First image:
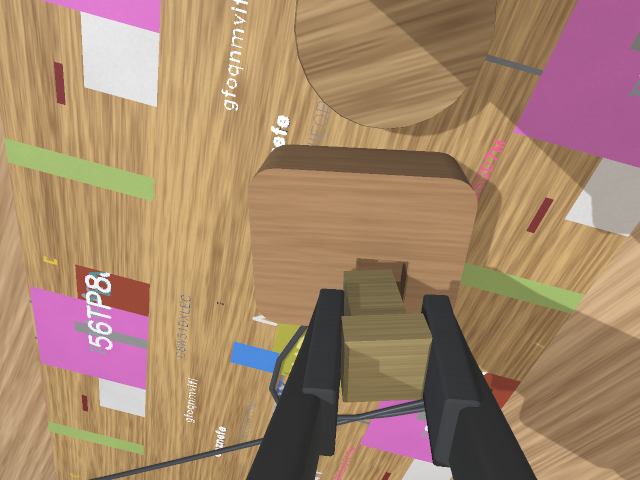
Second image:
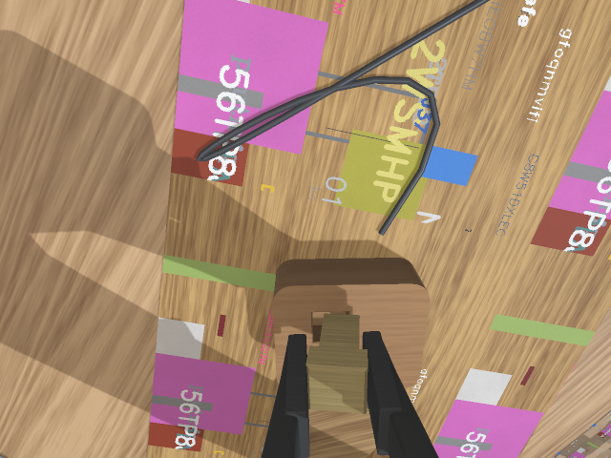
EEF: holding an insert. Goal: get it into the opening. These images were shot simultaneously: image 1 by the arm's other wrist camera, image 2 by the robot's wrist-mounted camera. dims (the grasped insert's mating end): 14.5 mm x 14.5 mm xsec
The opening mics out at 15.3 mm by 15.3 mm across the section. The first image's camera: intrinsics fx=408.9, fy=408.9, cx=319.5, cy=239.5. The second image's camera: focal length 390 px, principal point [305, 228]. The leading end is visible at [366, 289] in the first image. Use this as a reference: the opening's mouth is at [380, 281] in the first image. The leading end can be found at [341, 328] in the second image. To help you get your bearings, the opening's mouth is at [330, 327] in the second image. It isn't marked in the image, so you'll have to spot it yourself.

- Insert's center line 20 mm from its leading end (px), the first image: [377, 334]
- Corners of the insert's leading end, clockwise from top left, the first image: [343, 270], [391, 269], [387, 307], [342, 308]
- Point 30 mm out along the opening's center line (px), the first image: [383, 351]
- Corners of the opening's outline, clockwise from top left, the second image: [312, 312], [349, 312], [348, 341], [312, 342]
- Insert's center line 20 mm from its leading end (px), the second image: [339, 362]
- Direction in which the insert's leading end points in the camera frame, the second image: [0.14, -0.39, 0.91]
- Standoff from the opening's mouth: 3 mm
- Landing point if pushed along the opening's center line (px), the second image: [341, 324]
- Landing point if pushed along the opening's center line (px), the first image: [366, 284]

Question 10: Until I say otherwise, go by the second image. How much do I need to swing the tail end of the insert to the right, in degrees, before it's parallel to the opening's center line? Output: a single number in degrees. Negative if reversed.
9

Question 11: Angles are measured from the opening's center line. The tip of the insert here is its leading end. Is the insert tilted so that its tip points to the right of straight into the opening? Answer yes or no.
yes

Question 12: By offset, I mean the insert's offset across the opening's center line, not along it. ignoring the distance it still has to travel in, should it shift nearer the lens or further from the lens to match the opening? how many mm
further from the lens, 1 mm

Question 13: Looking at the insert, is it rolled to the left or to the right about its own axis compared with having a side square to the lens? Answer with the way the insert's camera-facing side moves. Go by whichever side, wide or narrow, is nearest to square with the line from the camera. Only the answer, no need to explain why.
Left

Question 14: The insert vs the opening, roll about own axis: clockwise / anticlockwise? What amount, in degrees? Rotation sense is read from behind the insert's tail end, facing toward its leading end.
Anticlockwise, 2 degrees

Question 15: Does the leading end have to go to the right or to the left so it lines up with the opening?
Left

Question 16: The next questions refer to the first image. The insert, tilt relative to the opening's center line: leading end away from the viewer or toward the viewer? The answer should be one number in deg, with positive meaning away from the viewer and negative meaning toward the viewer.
-1
